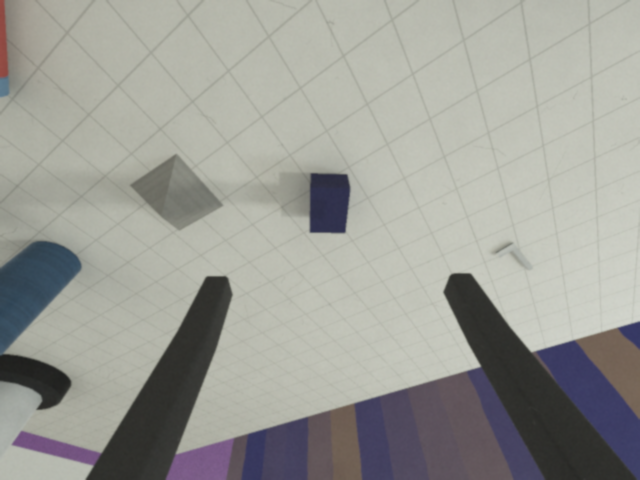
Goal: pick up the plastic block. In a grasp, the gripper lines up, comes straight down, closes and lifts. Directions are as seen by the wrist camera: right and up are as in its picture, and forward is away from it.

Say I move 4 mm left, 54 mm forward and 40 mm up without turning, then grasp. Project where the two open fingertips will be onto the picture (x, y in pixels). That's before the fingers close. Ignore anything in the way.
(252, 208) and (402, 207)

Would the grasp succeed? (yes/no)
yes

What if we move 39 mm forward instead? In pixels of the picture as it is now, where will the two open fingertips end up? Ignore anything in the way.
(252, 275) and (415, 273)

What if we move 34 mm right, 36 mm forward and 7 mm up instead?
(312, 262) and (478, 260)
